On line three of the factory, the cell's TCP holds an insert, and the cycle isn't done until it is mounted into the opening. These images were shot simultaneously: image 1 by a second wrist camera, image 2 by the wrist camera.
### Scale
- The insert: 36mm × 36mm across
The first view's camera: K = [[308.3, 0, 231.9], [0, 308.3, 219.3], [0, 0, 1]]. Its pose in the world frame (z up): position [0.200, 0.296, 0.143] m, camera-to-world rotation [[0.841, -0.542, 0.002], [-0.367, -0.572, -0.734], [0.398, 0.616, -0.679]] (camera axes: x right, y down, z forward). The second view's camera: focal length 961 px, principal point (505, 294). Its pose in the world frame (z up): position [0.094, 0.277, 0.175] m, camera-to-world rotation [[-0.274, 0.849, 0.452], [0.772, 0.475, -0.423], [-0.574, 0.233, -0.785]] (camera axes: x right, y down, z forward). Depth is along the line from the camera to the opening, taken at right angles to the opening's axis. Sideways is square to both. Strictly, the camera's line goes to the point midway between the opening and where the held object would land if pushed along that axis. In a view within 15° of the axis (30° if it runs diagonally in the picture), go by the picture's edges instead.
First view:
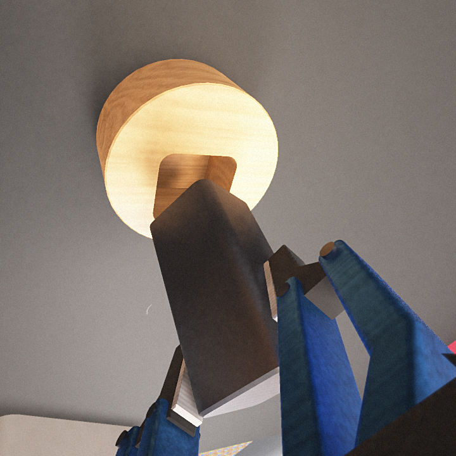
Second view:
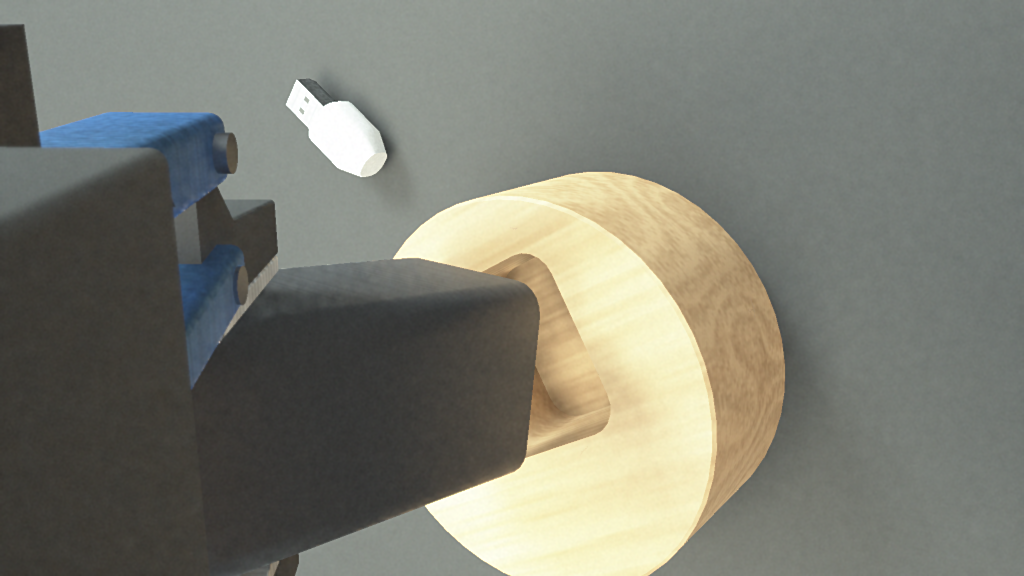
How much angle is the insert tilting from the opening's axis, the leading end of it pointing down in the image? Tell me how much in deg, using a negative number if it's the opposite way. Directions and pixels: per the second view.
9
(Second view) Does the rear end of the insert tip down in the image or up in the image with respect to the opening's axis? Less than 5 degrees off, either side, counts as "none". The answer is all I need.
up
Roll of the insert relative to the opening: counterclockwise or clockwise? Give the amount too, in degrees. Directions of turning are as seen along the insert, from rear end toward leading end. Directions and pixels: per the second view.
31 degrees clockwise
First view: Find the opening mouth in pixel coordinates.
(195, 190)
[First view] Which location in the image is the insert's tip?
(200, 215)
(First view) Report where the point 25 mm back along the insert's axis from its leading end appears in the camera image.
(218, 259)
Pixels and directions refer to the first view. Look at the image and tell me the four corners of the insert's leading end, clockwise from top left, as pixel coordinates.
(147, 226), (201, 175), (248, 205), (199, 246)
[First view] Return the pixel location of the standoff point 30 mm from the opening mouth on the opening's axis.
(218, 230)
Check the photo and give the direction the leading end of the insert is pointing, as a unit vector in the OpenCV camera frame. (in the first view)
[-0.35, -0.73, 0.59]
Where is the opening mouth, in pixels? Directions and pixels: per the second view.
(508, 364)
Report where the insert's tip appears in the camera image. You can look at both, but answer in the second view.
(461, 361)
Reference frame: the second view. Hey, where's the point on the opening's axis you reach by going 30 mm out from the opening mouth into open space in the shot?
(411, 413)
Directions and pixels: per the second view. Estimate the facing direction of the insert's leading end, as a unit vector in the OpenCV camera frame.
[0.63, -0.09, 0.77]
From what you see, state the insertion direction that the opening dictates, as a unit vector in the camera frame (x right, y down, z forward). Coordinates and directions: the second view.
[0.57, -0.23, 0.79]
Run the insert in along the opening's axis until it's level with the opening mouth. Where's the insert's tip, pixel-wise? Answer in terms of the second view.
(503, 341)
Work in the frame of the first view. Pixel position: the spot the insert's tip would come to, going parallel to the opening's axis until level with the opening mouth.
(191, 198)
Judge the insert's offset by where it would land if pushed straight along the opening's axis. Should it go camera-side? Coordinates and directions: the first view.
Yes.
